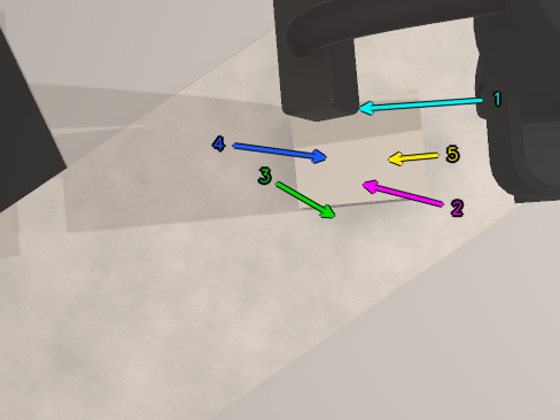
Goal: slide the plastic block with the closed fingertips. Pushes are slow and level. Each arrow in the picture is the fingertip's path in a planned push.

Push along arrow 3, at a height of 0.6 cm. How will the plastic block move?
It slides, and turns counterclockwise by about 20° (seen from above).
